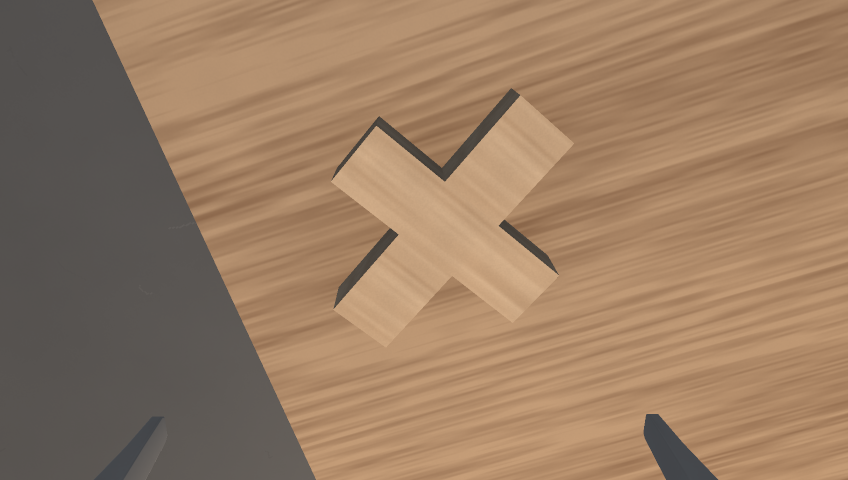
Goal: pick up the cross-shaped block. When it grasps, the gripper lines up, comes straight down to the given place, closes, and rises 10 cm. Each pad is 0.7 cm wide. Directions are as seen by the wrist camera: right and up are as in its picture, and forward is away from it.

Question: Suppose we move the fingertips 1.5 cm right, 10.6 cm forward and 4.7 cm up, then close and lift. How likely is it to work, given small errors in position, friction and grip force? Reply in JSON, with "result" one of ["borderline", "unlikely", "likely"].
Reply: {"result": "borderline"}
